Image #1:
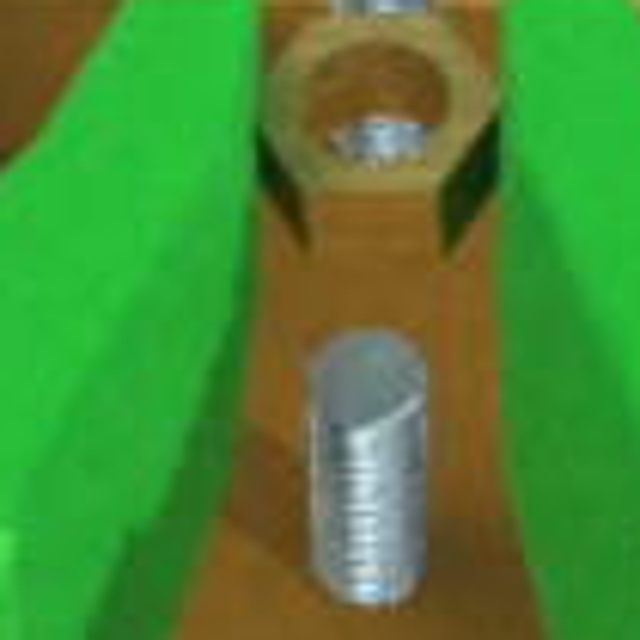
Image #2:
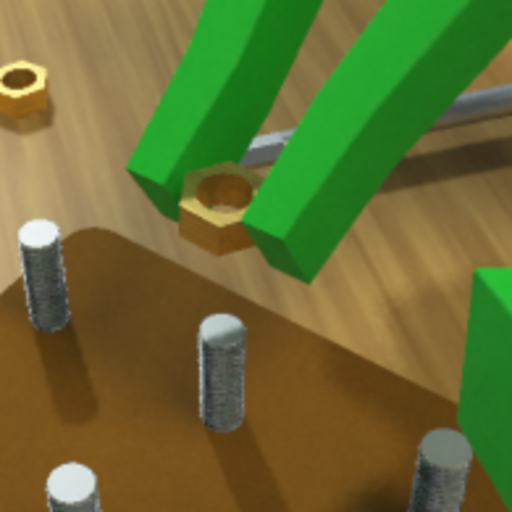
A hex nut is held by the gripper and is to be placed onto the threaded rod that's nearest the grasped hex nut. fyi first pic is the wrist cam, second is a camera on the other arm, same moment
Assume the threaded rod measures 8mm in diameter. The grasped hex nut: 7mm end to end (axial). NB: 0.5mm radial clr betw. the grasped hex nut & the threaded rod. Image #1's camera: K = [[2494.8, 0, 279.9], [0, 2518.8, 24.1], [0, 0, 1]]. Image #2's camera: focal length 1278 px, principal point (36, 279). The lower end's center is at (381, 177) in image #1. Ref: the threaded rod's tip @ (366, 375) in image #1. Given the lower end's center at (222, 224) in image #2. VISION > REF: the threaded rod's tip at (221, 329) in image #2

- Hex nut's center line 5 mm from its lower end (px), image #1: (375, 121)
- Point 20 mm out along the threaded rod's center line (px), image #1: (364, 178)
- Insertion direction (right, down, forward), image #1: [0.03, 0.68, 0.73]
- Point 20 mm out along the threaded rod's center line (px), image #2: (221, 242)
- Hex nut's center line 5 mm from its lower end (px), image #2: (223, 201)
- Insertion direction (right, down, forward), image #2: [0.10, 0.71, 0.70]
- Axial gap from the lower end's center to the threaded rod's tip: 22.0 mm
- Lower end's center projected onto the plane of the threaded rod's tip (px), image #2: (222, 321)
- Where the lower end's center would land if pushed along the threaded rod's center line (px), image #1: (381, 395)
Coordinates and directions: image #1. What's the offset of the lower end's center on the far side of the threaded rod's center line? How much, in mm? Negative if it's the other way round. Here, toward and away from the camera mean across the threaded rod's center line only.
-1.6
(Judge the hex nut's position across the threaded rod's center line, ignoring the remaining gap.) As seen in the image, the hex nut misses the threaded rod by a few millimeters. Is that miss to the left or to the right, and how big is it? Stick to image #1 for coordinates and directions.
To the right, 1.0 mm
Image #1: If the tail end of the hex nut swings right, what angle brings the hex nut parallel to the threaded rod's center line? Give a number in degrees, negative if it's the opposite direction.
4
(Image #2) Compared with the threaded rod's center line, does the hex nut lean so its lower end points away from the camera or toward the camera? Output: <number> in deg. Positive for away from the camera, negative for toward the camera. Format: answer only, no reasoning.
2
